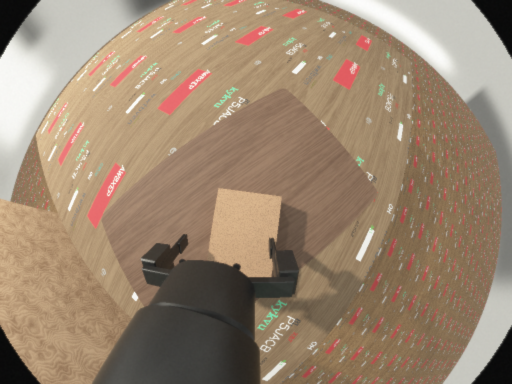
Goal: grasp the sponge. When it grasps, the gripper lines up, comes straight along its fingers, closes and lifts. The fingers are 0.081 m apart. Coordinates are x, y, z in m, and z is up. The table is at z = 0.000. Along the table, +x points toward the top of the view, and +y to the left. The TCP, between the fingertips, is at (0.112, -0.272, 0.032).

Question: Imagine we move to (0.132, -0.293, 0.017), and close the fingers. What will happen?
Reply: It's held firmly, and lifts cleanly.

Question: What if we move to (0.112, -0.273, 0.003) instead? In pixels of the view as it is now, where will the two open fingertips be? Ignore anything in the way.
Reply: (197, 238) and (267, 241)

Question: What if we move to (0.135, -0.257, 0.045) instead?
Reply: (170, 215) and (252, 218)
